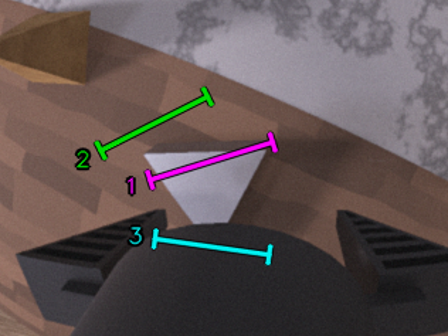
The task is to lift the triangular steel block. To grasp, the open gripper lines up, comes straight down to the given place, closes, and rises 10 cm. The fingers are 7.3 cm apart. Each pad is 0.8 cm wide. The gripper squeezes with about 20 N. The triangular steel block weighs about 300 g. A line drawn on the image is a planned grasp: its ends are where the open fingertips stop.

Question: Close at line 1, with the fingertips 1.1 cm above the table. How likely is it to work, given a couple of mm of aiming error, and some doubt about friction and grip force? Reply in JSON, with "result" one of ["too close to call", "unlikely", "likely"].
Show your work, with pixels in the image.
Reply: Open fingertips: (150, 179) and (272, 142)
Way in: clear.
The fingers overlap it by 1.1 cm from their tips.
Width at the pads: 5.9 cm
Once gripped, the pads press on it about 5° from head-on.
Weight: about 300 g
Center of mass: (209, 180), 1.4 cm horizontally from the middle of where it's gripped
The pads can hold that.
Answer: {"result": "likely"}
